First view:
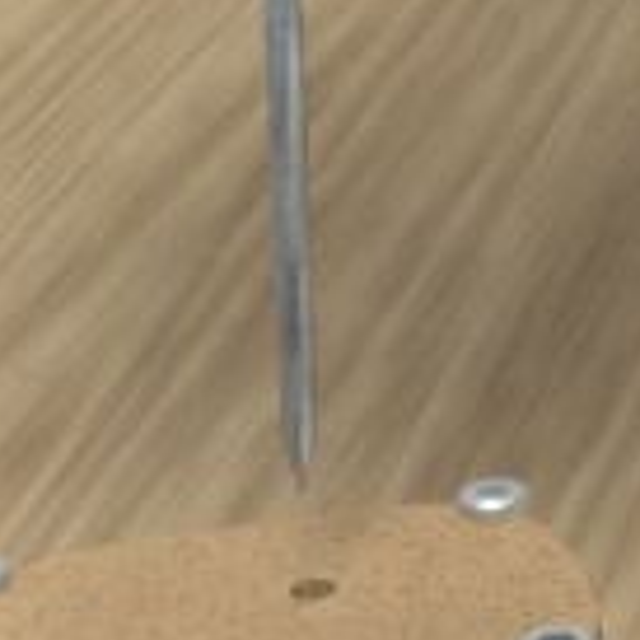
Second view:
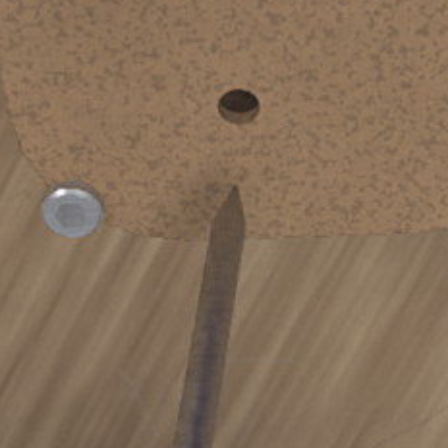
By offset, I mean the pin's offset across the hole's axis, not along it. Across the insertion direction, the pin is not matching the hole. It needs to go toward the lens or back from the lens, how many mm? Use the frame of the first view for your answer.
Toward the lens, 4 mm.
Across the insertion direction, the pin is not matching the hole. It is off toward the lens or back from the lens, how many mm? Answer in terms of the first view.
Back from the lens, 4 mm.
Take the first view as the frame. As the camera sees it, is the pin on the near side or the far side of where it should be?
the far side
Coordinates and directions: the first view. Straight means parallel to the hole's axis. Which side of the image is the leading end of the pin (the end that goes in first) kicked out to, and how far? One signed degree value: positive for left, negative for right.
5°
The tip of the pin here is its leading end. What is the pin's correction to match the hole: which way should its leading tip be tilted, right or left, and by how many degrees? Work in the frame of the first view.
Right, 5 degrees
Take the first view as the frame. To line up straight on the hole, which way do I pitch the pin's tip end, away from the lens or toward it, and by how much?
Away from the lens, 11°
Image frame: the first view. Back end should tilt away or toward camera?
toward
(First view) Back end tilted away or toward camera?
away
